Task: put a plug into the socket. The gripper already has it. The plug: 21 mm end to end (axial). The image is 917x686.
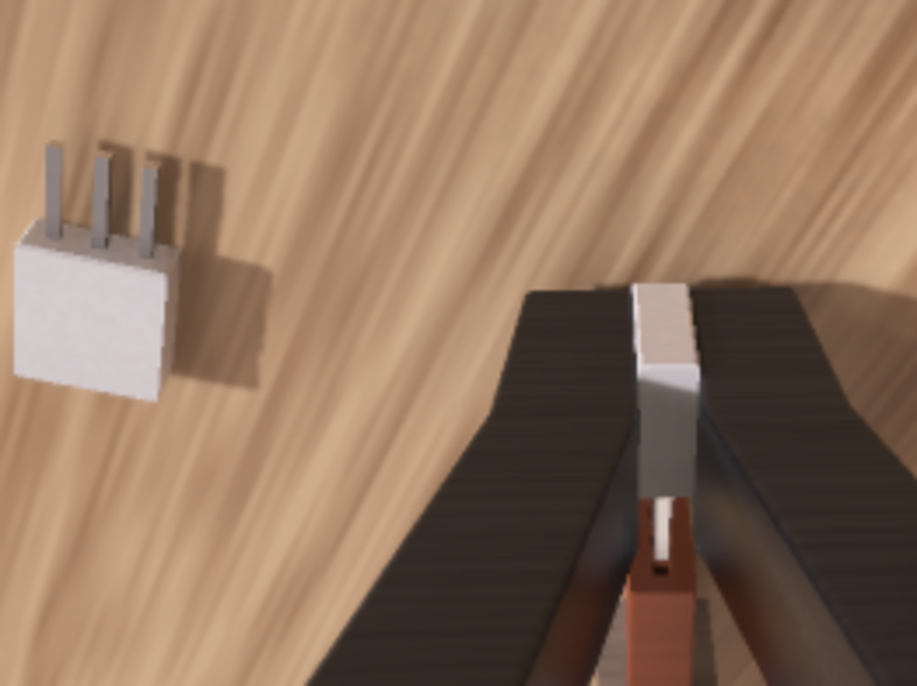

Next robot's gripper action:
It's lined up and straight, so push it straight in.
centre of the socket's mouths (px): (659, 539)
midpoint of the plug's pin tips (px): (659, 525)
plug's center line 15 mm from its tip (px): (662, 388)
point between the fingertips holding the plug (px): (658, 361)
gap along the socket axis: 1.6 mm
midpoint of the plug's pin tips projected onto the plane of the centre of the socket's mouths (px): (658, 539)
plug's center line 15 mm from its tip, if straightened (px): (662, 388)
